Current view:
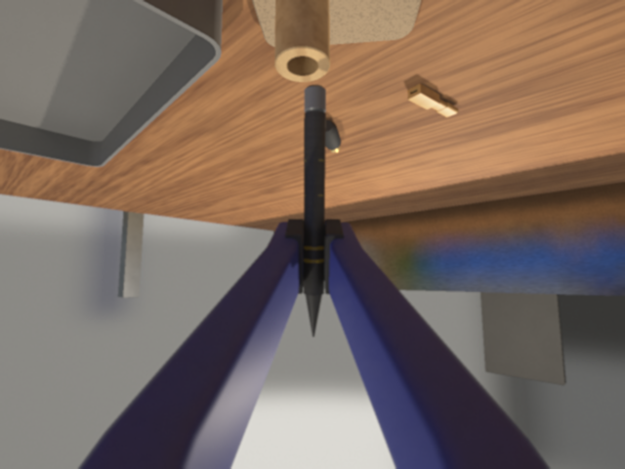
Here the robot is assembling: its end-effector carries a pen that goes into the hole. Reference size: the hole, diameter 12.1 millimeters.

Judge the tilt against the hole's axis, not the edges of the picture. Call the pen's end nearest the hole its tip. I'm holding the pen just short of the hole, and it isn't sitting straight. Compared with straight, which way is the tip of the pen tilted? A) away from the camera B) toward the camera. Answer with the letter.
B
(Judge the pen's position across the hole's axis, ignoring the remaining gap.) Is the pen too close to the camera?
Yes.
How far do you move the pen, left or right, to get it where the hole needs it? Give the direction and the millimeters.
5 mm left
